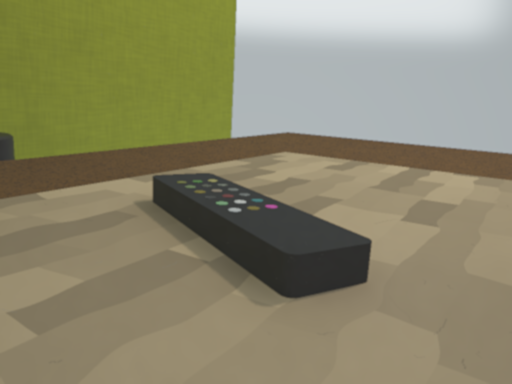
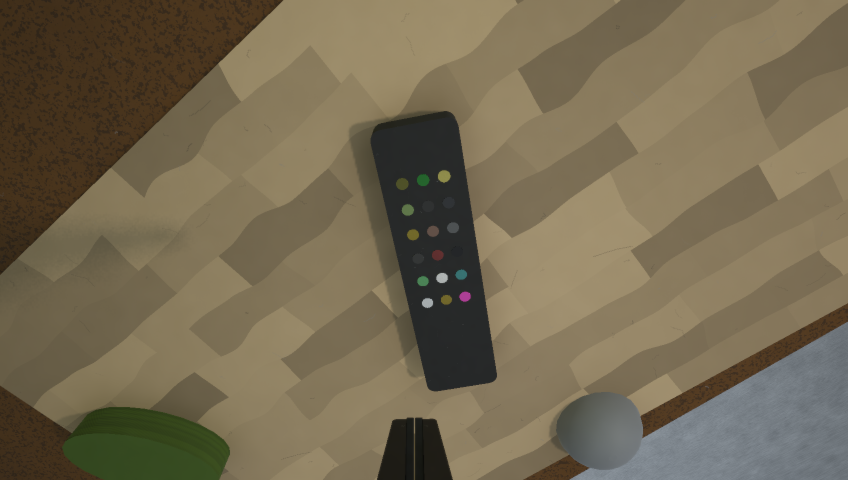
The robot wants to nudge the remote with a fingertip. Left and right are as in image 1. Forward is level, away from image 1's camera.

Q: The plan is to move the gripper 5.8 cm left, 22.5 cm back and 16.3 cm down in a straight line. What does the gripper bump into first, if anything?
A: Nothing
